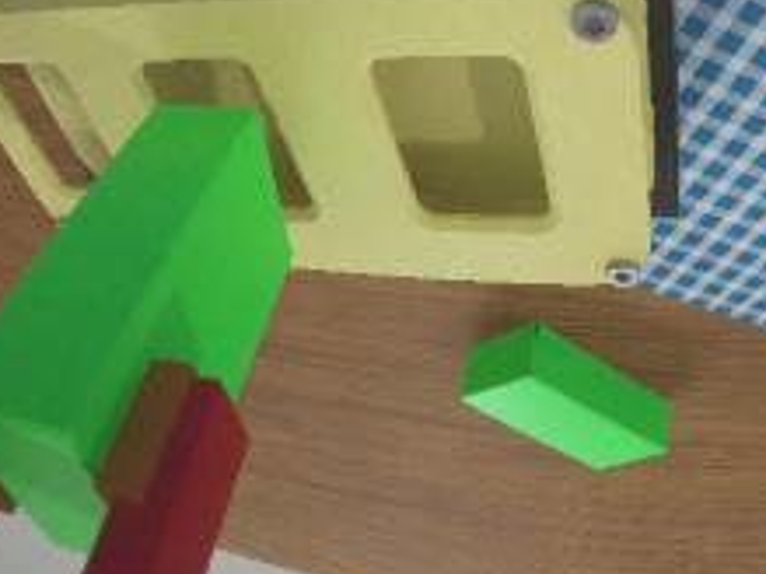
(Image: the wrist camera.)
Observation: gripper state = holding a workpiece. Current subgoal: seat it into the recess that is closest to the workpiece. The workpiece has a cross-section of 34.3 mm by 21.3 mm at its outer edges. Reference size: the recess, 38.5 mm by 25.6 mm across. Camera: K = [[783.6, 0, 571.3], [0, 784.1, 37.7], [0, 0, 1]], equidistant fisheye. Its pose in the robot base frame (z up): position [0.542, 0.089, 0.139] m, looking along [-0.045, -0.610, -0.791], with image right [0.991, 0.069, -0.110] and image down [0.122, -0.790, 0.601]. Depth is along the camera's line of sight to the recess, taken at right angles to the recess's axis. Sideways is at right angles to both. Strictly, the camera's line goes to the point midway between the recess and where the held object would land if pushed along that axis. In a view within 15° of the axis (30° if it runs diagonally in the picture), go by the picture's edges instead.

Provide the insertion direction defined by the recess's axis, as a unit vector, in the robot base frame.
[0.00, 0.00, -1.00]

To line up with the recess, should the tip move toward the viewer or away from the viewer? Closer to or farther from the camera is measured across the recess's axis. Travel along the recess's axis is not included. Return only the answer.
Toward

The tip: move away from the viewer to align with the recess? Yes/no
No

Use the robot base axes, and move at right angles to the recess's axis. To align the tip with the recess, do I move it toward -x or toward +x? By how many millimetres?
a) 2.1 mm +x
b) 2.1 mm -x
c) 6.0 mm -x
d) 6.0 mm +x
b

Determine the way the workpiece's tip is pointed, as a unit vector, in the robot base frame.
[-0.09, -0.20, -0.98]

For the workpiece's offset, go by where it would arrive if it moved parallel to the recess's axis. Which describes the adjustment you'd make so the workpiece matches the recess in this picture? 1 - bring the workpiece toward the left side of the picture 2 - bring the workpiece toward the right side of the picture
1

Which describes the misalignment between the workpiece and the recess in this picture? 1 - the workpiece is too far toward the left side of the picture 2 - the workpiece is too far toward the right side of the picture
2

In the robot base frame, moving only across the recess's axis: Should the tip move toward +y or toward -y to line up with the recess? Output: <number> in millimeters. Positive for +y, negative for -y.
3.4

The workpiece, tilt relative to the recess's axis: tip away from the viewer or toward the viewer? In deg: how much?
Away, 12.7°

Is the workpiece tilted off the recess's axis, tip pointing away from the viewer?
Yes

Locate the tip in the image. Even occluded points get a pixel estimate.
[225, 183]

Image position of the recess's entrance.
[225, 145]

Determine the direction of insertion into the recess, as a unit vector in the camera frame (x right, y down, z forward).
[0.11, -0.60, 0.79]

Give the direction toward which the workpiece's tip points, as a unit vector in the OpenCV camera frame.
[0.00, -0.44, 0.90]

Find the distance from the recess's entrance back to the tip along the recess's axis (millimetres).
6.3 mm

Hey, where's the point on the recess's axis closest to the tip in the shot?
[211, 169]

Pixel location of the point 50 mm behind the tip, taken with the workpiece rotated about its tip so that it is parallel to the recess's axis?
[108, 418]

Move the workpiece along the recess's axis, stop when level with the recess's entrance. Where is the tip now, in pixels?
[238, 159]
